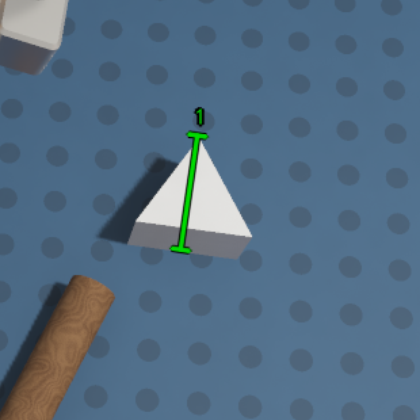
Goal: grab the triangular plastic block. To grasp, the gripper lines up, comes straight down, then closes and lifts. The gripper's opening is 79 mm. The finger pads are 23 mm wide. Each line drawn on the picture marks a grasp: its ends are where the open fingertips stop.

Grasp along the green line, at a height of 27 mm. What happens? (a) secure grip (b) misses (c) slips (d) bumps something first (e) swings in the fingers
a
